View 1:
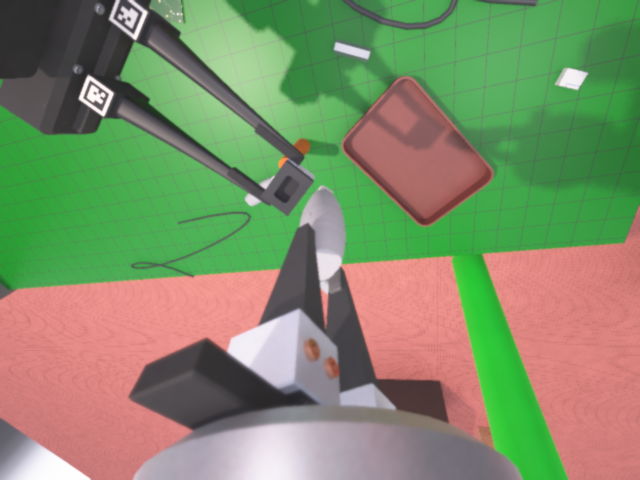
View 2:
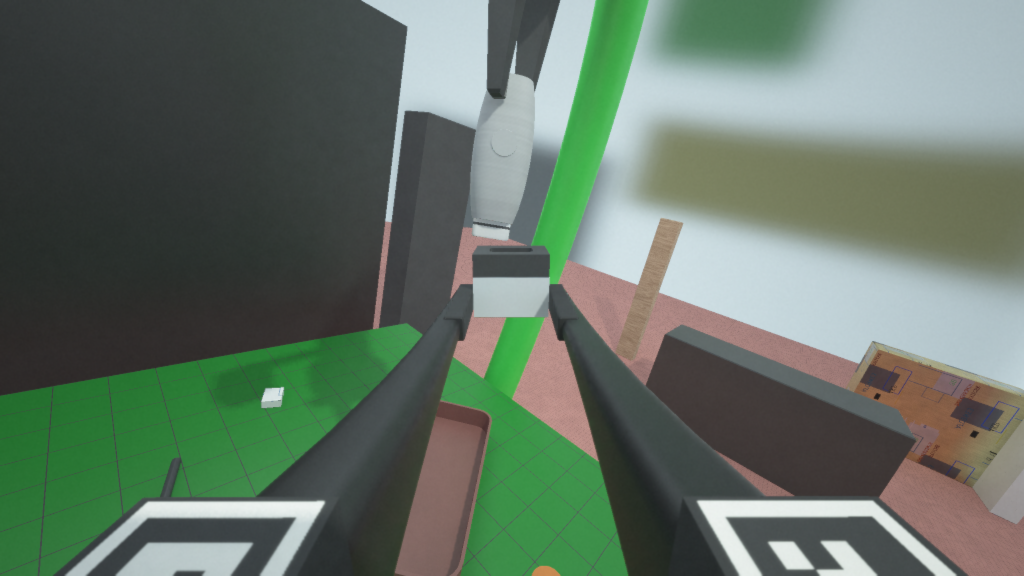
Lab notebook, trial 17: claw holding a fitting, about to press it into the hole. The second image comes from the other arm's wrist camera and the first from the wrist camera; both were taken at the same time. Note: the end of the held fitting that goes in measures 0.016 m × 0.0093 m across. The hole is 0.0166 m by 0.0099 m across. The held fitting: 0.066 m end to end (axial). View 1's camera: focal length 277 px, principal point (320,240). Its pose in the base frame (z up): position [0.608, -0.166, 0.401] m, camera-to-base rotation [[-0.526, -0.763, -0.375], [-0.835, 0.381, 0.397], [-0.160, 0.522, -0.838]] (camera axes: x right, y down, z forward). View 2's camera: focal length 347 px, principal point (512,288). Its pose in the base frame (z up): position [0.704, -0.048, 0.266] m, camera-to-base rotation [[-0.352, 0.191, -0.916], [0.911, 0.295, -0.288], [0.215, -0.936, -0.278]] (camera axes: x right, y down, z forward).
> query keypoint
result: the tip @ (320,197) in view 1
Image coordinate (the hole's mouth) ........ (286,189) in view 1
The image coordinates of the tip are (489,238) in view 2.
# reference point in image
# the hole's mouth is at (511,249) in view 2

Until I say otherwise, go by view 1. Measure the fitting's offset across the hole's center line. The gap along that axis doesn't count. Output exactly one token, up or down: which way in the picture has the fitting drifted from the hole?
down
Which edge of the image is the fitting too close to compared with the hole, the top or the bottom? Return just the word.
bottom
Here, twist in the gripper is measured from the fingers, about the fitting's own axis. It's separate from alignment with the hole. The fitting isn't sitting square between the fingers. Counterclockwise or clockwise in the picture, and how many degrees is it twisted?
Counterclockwise, 25°
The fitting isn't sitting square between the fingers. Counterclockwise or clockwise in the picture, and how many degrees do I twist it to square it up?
Clockwise, 25°
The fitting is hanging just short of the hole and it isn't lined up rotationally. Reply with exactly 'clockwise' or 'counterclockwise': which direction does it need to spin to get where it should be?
clockwise
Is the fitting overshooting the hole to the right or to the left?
right
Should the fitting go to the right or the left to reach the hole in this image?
The left
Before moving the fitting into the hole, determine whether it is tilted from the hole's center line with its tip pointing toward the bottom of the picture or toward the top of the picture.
up
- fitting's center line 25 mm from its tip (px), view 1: (321,217)
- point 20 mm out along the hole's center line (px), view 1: (282,197)
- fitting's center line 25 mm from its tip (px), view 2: (498,180)
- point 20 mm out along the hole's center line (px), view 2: (511,196)
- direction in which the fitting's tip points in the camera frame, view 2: [-0.16, 0.98, 0.12]
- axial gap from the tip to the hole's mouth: 1.8 mm
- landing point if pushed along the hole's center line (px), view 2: (489,242)
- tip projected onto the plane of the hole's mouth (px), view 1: (320,196)
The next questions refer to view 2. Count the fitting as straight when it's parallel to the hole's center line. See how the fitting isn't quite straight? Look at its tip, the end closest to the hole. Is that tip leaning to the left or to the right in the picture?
Left
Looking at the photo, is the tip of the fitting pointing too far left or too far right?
It's pointing too far left.
